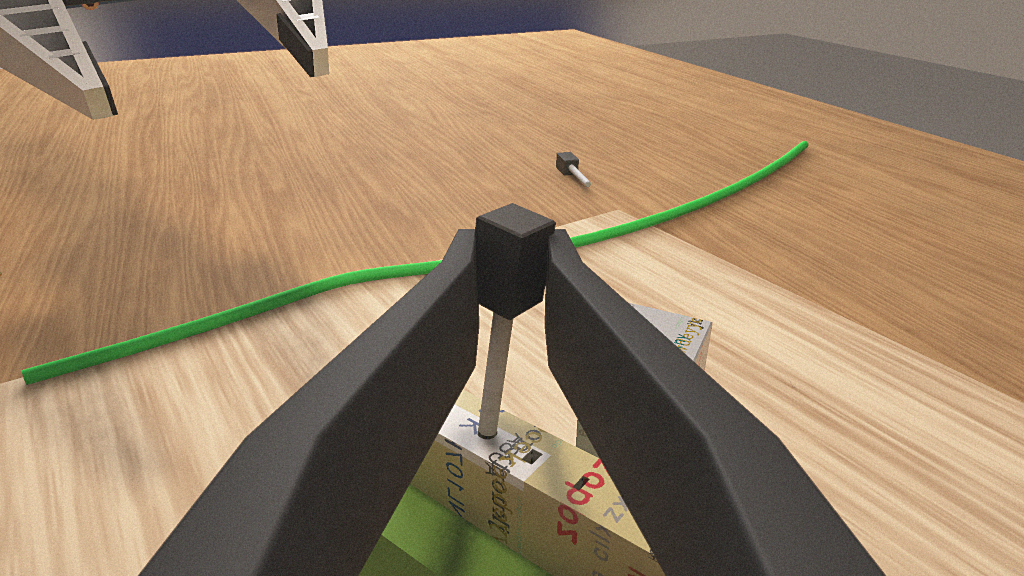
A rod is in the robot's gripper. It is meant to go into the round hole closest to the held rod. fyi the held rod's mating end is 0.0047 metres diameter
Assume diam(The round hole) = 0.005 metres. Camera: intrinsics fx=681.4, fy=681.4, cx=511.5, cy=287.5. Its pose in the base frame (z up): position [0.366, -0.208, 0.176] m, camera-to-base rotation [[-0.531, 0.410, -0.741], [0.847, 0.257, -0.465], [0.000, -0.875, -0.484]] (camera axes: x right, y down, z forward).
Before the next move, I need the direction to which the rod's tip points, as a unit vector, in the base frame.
[0.05, -0.11, -0.99]
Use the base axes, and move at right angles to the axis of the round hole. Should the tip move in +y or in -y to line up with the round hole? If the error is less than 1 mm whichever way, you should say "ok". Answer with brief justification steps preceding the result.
Move right ≈ 0.0 mm, along [-0.57, 0.82, 0.00]
Move away from the camera ≈ -0.1 mm, along [-0.82, -0.57, 0.00]
y: 0.0 × 0.82 + -0.1 × -0.57 = 0.1 mm
Answer: ok
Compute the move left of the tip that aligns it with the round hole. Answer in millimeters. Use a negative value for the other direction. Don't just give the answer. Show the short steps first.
Tip at [487, 431], round hole at [487, 432]
Gap along the axis ≈ 0.4 mm
Pushed straight in, it lands at [487, 432]
Its miss has a component of 0.0 px left
Scale that way ≈ 4.05 px/mm
Offset = 0.0 / 4.05 = 0.0 mm
Answer: 0.0
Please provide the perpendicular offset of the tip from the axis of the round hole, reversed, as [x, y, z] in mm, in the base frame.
[0.1, 0.1, 0.0]
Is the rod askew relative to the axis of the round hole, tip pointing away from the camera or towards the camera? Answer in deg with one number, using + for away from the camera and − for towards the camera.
1
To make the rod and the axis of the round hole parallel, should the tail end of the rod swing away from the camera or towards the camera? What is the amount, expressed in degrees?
1 degree away
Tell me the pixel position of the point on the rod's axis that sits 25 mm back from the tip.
[498, 348]
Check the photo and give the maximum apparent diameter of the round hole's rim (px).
20
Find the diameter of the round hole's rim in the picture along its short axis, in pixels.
13
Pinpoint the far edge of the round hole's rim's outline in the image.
[487, 425]
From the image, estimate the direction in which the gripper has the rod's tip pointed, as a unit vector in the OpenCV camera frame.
[-0.12, 0.86, 0.50]
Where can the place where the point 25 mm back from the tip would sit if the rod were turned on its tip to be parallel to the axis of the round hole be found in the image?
[485, 346]
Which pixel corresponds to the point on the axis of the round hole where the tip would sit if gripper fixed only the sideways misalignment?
[487, 431]
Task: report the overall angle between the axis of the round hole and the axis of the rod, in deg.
7
